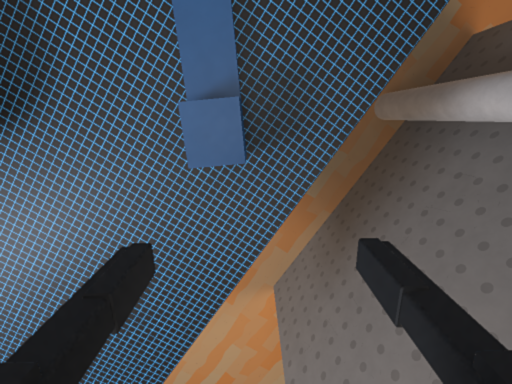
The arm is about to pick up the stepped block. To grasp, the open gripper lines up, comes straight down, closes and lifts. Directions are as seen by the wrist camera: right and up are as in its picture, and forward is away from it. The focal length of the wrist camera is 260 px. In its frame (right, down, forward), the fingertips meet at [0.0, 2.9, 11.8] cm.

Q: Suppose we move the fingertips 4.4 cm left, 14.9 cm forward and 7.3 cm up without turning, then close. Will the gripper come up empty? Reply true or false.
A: false

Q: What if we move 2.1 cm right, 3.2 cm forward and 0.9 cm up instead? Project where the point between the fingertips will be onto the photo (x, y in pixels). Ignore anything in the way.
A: [292, 226]

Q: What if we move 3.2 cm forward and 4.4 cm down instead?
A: [255, 317]

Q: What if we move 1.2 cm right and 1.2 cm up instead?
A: [282, 229]

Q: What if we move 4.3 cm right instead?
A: [349, 256]
